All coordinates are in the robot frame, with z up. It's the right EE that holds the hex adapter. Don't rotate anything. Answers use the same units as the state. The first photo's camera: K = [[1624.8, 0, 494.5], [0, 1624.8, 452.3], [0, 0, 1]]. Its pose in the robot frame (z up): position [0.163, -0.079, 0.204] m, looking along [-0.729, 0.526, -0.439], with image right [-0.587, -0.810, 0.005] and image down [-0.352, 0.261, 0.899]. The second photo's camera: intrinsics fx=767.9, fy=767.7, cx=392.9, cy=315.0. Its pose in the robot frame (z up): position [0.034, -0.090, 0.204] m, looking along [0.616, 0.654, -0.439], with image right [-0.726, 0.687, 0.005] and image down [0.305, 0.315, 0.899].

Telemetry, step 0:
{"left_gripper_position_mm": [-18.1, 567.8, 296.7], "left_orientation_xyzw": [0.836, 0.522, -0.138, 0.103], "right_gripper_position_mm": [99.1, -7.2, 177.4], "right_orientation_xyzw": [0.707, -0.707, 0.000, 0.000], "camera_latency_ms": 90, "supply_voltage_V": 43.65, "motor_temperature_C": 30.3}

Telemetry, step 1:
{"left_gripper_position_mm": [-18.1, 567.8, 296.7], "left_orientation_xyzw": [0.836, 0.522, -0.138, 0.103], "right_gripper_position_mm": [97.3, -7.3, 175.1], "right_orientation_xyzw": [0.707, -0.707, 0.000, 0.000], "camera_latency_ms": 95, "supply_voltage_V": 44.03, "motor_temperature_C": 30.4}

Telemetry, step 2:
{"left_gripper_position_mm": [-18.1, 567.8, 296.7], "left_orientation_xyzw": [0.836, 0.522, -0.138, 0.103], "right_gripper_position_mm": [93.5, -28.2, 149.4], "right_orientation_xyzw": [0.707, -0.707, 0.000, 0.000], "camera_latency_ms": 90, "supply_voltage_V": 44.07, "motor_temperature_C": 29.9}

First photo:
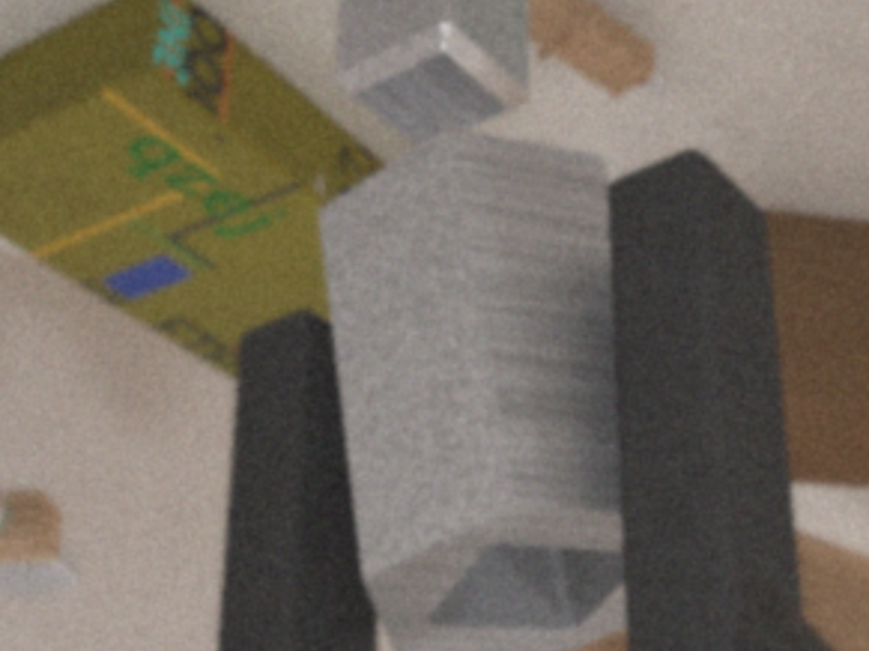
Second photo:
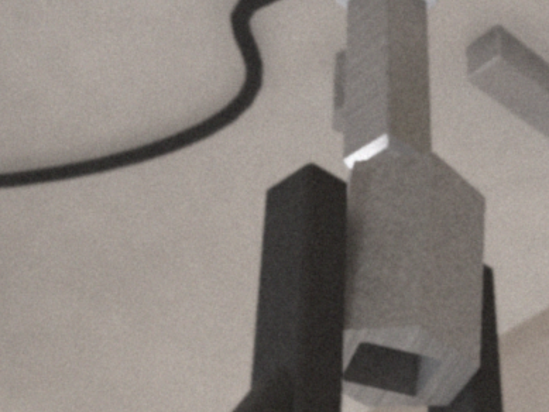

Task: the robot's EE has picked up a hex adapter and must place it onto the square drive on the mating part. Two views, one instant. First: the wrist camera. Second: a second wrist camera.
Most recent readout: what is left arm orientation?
[0.836, 0.522, -0.138, 0.103]
